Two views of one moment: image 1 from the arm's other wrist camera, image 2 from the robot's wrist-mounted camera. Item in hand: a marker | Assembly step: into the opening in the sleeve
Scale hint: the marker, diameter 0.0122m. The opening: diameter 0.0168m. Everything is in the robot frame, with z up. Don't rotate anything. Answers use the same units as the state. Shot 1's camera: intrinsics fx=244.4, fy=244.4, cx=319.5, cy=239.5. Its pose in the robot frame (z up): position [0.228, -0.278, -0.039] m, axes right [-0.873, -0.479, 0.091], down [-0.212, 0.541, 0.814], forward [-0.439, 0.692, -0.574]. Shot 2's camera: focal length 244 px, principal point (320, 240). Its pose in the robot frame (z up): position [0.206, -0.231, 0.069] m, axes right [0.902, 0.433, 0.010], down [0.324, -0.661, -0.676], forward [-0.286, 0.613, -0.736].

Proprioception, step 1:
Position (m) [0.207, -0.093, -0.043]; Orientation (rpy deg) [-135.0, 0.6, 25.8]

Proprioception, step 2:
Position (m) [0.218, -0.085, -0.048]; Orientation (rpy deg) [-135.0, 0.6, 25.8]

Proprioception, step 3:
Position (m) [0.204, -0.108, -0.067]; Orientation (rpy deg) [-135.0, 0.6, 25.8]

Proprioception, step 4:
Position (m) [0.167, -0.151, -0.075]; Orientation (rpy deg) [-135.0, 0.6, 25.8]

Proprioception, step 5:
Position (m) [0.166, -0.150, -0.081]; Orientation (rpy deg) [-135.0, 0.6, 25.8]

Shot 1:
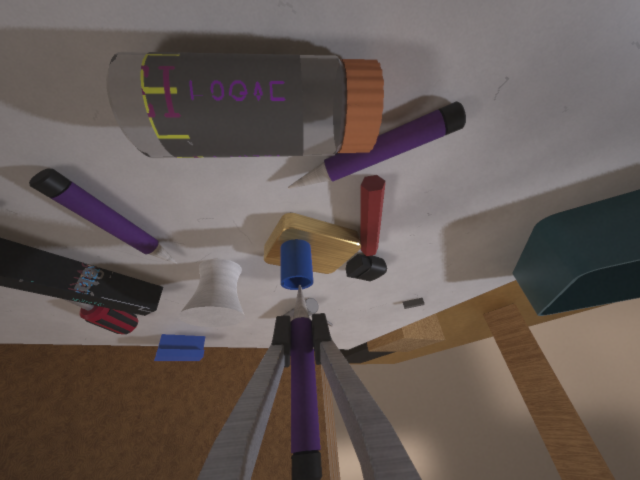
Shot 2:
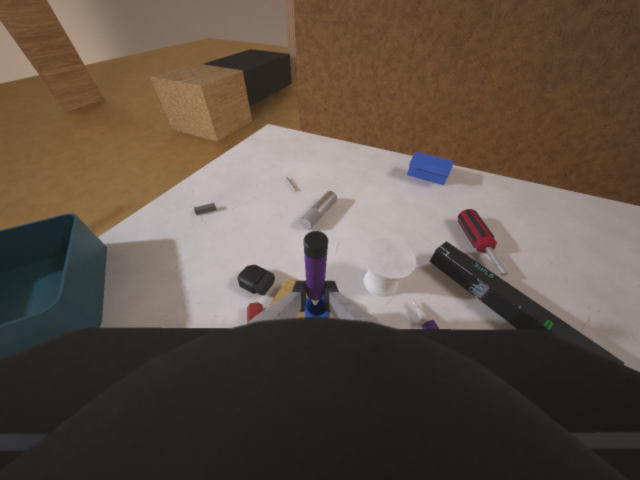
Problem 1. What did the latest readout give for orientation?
[-135.0, 0.6, 25.8]
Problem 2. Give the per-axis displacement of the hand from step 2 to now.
[-0.052, -0.065, -0.033]
